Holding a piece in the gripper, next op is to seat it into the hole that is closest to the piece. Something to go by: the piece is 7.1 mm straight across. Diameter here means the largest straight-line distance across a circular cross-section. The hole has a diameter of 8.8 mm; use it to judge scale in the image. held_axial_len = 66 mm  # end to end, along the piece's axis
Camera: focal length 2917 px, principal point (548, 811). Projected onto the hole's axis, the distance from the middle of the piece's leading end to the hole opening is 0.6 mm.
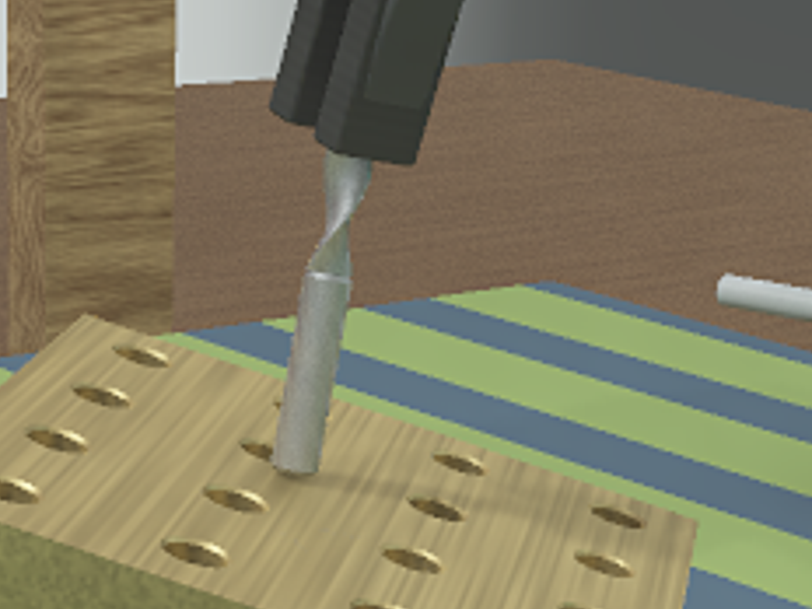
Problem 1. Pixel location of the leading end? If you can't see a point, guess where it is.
(293, 471)

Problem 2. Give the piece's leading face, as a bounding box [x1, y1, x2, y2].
[274, 466, 312, 476]

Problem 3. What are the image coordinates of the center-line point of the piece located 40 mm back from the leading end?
(342, 200)

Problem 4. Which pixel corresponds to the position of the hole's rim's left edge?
(242, 443)

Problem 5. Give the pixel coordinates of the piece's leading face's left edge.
(274, 467)

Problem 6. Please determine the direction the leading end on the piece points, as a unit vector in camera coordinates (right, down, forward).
[-0.20, 0.94, 0.27]

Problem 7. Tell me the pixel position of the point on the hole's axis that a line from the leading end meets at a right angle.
(271, 447)

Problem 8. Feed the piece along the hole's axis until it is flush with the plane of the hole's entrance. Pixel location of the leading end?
(292, 475)

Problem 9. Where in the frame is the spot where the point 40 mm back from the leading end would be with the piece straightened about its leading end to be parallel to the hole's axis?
(369, 213)

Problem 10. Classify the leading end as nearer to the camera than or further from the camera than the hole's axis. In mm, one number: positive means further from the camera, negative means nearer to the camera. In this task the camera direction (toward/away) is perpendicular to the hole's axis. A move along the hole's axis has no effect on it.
-8.0

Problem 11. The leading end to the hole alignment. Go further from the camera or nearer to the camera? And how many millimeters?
further, 8.0 mm

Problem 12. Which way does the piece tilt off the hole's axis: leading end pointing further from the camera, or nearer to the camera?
nearer

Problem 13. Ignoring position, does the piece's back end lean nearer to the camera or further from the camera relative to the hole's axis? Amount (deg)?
further, 7°

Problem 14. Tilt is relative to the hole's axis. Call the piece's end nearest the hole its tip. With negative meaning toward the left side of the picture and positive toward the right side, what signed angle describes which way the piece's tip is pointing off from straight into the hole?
+6°

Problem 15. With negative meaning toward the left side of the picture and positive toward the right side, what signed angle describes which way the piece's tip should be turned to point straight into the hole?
-6°

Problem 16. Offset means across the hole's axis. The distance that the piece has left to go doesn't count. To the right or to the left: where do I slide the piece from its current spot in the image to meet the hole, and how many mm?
To the left, 4.1 mm

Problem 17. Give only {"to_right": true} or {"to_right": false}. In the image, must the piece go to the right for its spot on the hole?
{"to_right": false}
